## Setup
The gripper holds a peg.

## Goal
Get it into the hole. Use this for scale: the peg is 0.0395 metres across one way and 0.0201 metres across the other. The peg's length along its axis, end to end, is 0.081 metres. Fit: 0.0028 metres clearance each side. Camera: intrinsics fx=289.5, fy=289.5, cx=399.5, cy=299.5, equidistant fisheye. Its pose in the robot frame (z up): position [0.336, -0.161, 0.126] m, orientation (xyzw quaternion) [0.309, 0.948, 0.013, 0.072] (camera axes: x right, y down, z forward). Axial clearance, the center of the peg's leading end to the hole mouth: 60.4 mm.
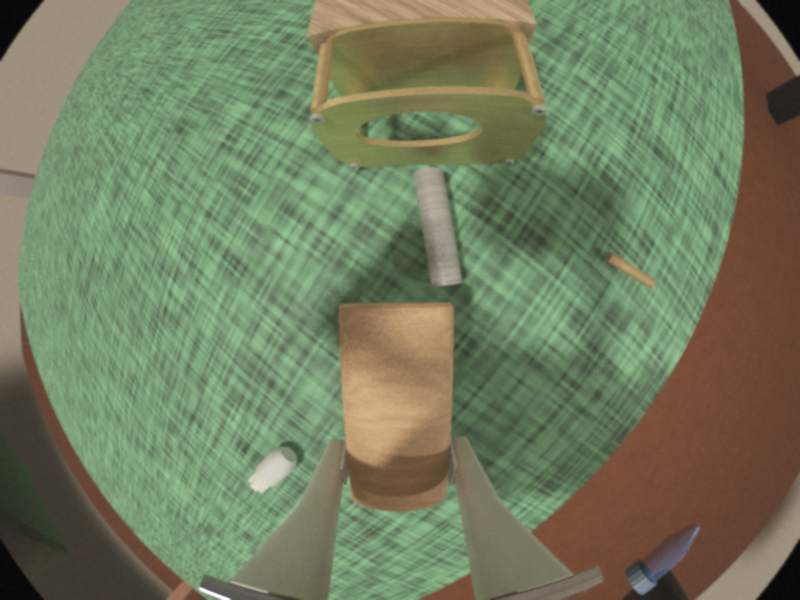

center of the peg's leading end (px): (396, 303)
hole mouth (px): (418, 130)
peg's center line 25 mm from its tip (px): (397, 374)
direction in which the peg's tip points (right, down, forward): [-0.01, -1.00, -0.02]
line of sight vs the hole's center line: 60.5°
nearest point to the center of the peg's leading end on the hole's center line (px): (422, 304)
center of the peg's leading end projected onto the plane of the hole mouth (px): (394, 138)
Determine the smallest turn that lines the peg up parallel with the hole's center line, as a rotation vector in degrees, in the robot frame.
[-2, 2, 0]
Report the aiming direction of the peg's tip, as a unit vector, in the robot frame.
[-0.58, -0.82, -0.05]
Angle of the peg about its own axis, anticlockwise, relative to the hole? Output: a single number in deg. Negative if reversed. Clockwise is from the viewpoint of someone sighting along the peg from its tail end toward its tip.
-8.3
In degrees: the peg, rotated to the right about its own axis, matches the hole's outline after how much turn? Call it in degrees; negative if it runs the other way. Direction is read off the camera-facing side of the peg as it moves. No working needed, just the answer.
-8.3
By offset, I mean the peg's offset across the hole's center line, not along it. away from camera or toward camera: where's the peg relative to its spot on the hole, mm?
away from camera, 5 mm
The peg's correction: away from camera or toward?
Toward the camera.
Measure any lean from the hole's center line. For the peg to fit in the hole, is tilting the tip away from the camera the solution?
No
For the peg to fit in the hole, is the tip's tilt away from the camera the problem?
Yes
